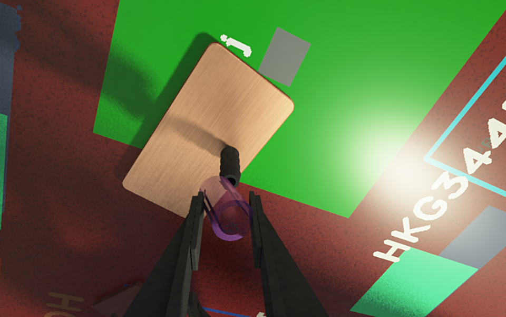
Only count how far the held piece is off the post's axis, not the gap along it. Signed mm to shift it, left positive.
-7.0 mm
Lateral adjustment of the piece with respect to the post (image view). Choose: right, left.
Right
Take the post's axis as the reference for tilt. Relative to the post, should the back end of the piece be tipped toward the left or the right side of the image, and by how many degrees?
Toward the left side, 14 degrees
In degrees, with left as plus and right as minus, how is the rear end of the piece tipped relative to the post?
-14°
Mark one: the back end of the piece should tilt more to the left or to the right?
left
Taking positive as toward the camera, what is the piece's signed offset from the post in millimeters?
-1.8 mm
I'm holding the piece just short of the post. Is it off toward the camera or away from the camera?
It's off away from the camera.
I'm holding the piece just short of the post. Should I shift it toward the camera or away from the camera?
I should shift it toward the camera.
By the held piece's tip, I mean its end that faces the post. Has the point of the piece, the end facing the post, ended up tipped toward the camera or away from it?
Away from it
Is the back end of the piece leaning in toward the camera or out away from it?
toward
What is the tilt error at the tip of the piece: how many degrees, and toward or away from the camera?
15° away from the camera
